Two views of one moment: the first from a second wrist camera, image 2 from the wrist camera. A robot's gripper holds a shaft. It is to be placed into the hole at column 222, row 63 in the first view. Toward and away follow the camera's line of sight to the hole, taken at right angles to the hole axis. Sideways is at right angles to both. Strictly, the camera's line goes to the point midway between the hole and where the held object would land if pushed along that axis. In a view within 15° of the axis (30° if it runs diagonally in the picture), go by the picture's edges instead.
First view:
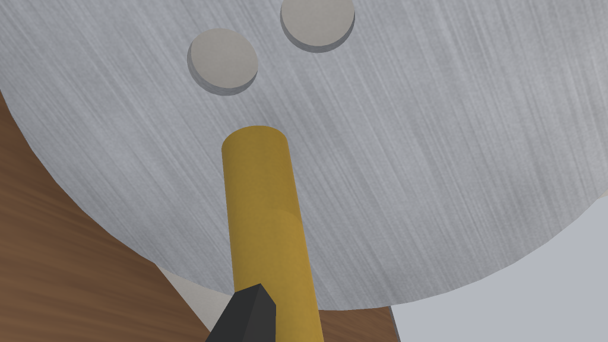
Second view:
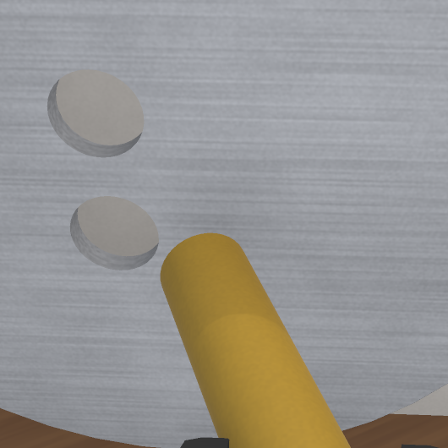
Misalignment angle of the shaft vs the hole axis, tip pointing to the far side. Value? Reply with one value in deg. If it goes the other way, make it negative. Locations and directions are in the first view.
-17
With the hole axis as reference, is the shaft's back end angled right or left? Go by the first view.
right
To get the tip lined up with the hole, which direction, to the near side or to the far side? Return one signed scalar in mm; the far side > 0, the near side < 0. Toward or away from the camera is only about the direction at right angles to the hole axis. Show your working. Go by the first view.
The first view: tip at (254,147), hole at (222,63)
The second view: tip at (203,270), hole at (114,234)
Let g be the gap along the axis, d the offset away from the first view's camera, and s the offset to the right in the first view
s ≈ 13.0 mm
In the first view it looks 14.6 mm out along the axis: 0.4 g + 0.91 d - 0.11 s = 14.6
In the second view it looks -0.4 mm out along the axis: 0.61 g + 0.25 d - 0.75 s = -0.4
Solving: g = 9.9 mm, d = 13.3 mm
Final answer: -13.3
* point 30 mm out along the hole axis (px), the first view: (197,121)
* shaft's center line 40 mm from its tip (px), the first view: (276,307)
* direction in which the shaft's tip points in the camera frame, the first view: [-0.15, -0.79, 0.60]
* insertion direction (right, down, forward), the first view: [0.04, -0.52, 0.85]
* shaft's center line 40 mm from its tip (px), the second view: (275,427)
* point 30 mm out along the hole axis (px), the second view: (64,340)
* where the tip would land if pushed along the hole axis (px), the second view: (213,238)
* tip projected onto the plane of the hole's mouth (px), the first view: (259,127)
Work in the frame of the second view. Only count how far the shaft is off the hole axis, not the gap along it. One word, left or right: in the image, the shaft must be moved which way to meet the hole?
left
